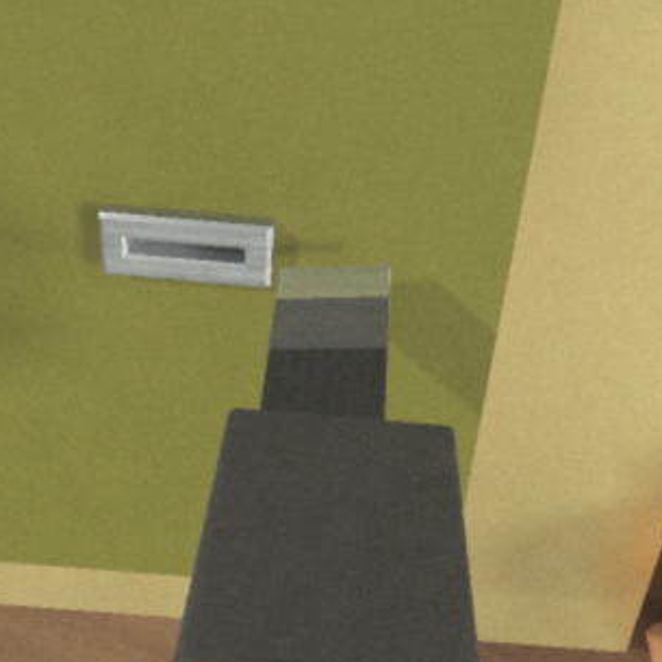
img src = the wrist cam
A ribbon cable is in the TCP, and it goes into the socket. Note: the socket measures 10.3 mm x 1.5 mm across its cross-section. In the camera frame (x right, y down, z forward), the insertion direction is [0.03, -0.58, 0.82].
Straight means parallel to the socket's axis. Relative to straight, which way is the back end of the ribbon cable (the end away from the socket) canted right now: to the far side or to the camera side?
Far side
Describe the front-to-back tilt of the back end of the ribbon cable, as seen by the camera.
Leaning away from the camera
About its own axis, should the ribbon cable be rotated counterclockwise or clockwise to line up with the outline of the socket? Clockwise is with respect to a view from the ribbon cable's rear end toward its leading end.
clockwise
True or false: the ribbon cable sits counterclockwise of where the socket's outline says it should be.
True.
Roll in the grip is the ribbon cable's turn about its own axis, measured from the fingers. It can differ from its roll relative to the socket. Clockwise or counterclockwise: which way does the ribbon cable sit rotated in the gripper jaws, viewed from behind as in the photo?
Counterclockwise
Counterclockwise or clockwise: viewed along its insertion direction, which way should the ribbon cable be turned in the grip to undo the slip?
It should be turned clockwise in the grip.
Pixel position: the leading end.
(335, 269)
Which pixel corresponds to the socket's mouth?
(185, 252)
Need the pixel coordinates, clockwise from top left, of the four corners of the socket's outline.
(125, 239), (244, 250), (244, 265), (126, 255)
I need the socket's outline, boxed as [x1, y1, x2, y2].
[125, 239, 244, 265]
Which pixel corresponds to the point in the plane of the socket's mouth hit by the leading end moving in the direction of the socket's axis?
(335, 263)
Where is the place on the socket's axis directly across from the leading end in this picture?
(183, 259)
